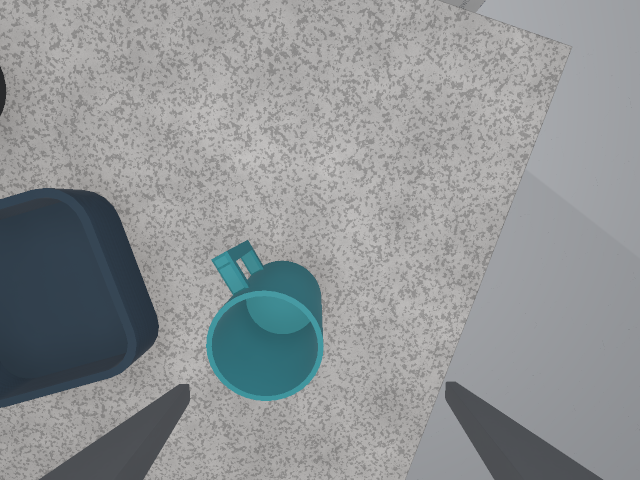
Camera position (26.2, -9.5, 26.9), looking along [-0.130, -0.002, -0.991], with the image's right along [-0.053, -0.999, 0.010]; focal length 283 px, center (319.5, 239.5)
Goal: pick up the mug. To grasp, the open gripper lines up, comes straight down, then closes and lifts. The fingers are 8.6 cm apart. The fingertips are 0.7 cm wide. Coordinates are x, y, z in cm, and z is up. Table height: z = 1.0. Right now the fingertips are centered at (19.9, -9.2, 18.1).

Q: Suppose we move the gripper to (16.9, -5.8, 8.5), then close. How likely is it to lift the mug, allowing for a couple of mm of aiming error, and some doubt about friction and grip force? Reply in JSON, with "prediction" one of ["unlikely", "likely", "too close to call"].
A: {"prediction": "likely"}

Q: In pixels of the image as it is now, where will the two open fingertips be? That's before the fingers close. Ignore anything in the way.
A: (207, 343) and (333, 342)
